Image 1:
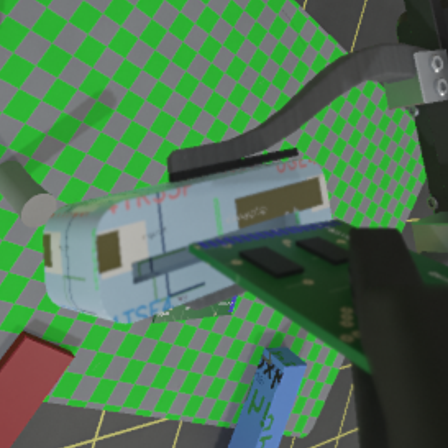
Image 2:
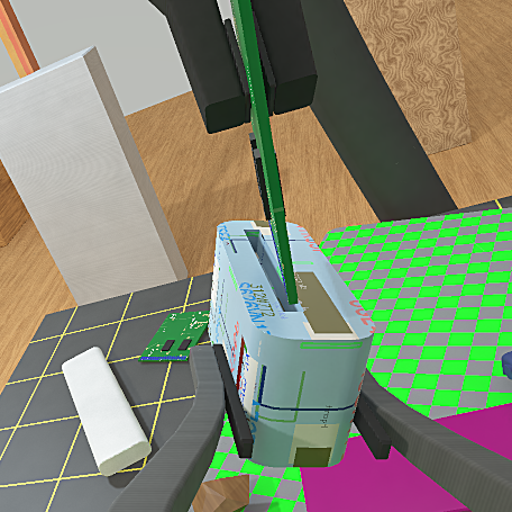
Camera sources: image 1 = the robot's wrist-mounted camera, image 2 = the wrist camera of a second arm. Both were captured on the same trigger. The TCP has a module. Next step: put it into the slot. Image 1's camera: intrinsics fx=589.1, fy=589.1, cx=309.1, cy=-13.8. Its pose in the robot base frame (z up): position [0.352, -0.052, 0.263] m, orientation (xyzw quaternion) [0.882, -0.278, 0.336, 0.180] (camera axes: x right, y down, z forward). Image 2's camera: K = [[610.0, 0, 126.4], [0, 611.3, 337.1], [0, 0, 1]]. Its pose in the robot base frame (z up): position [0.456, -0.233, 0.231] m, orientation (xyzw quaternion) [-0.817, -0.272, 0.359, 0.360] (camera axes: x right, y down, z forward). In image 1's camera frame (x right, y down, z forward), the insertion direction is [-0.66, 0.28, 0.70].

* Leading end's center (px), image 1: [270, 233]
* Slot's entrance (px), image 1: [226, 243]
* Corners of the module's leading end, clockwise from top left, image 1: [189, 242], [336, 218], [336, 225], [188, 251]
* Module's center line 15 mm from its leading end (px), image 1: [316, 257]
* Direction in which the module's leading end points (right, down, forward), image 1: [-0.66, 0.00, 0.75]
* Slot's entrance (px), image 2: [269, 264]
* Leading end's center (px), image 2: [281, 257]
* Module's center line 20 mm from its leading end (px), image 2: [264, 157]
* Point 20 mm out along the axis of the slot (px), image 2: [282, 169]
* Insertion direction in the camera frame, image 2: [-0.01, 0.87, 0.50]
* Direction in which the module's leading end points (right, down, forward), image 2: [0.27, 0.85, 0.46]
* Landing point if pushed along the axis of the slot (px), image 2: [278, 280]
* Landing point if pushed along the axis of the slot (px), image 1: [256, 232]
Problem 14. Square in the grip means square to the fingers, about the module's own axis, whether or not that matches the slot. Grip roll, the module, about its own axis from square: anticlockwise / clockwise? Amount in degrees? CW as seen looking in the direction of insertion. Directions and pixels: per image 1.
7 degrees clockwise
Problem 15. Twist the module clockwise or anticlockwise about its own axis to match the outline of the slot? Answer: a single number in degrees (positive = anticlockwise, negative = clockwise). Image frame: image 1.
+7
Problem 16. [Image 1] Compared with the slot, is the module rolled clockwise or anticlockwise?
Clockwise
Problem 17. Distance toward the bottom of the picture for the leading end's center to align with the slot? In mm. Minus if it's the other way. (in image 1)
+2.2
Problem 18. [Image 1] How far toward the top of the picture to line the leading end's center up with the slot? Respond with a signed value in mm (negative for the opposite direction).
-2.2
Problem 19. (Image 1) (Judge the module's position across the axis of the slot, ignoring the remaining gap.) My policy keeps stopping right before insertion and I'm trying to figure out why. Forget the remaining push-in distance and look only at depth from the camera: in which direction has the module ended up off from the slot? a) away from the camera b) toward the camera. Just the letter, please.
a
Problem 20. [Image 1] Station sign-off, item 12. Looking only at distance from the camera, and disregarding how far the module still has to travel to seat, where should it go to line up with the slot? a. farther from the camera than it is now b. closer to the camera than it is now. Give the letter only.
b
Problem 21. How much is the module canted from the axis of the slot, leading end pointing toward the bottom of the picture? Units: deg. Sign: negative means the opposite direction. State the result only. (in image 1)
-16
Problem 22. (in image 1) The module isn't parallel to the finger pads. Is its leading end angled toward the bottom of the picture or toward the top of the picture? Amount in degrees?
0 degrees
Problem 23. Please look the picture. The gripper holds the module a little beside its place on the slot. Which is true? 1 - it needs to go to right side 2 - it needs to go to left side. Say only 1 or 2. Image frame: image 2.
2
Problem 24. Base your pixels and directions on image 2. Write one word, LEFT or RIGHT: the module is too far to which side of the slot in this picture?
RIGHT
